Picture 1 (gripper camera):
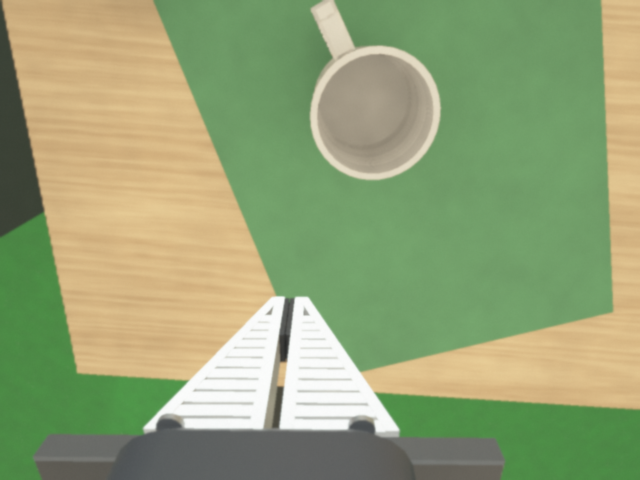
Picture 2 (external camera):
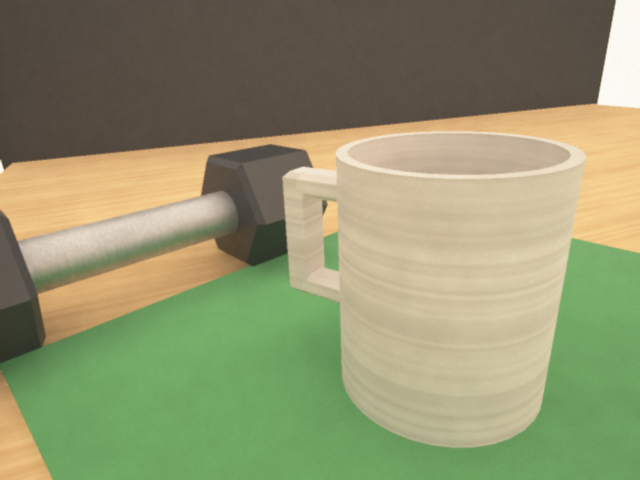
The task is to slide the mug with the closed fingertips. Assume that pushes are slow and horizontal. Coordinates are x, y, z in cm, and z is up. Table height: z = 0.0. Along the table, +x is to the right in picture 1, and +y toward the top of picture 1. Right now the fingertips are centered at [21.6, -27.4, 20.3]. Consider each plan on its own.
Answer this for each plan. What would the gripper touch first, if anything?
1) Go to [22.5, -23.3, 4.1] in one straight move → The mug
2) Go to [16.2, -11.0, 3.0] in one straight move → The dumbbell
